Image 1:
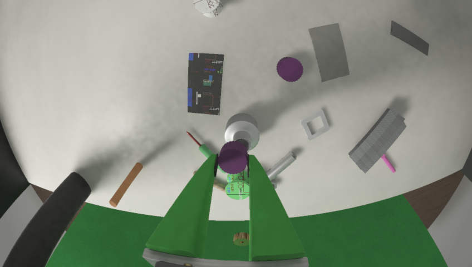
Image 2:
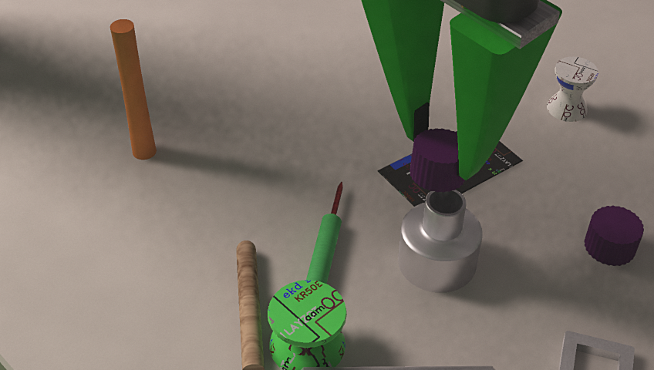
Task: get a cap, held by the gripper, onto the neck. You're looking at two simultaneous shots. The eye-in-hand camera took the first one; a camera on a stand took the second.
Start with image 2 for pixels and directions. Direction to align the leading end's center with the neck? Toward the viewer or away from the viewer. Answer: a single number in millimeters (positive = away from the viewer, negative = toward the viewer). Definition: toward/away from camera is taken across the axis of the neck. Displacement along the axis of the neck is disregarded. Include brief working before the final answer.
Image 2: leading end at [437, 174], neck at [445, 201]
Image 1: leading end at [234, 153], neck at [241, 146]
Let g be the gap along the axis, d the offset away from image 2's camera, and s the offset to the right in image 2
s ≈ -5.5 mm
In image 2 it looks 11.9 mm out along the axis: 0.69 g + 0.72 d + 0.01 s = 11.9
In image 1 it looks 6.4 mm out along the axis: 0.51 g - 0.66 d - 0.54 s = 6.4
Solving: g = 12.6 mm, d = 4.5 mm
Final answer: -4.5
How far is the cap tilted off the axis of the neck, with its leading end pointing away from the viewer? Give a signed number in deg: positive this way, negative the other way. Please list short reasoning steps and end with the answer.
Leading end at [437, 174]
10 mm back along its center line: [440, 157]
If it were straight, that would be at [439, 158]
The difference has a component of 1.5 px away from the viewer
At about 1.52 px/mm, that's 1.5 / 1.52 = 1.0 mm
Its back end leans asin(1.0 / 10) = 6° that way, so its leading end points toward the viewer
Final answer: -6
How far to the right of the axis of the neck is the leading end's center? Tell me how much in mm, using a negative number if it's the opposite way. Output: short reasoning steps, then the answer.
Leading end at [437, 174], neck at [445, 201]
Gap along the axis ≈ 12.5 mm
Pushed straight on, it lands at [435, 192]
Its miss has a component of 11.9 px to the left
Scale that way ≈ 2.15 px/mm
Offset = 11.9 / 2.15 = 5.5 mm
Final answer: -5.5
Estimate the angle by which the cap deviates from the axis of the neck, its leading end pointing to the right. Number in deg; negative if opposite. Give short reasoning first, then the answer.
Leading end at [437, 174]
10 mm back along its center line: [440, 157]
If it were straight, that would be at [439, 158]
The difference has a component of 0.6 px to the right
At about 2.22 px/mm, that's 0.6 / 2.22 = 0.3 mm
Its back end leans asin(0.3 / 10) = 2° that way, so its leading end points to the left
Final answer: -2
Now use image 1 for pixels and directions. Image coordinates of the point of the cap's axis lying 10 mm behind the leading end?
[233, 158]
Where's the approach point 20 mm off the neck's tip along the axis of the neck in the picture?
[241, 157]
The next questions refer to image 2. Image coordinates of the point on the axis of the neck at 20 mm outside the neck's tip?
[450, 170]
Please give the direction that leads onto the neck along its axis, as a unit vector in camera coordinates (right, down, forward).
[-0.01, 0.70, 0.72]
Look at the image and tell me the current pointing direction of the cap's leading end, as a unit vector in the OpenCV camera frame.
[-0.05, 0.76, 0.65]
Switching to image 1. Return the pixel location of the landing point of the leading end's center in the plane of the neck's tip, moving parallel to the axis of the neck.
[234, 146]
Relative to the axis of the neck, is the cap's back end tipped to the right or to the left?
left
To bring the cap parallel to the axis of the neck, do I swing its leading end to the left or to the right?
left
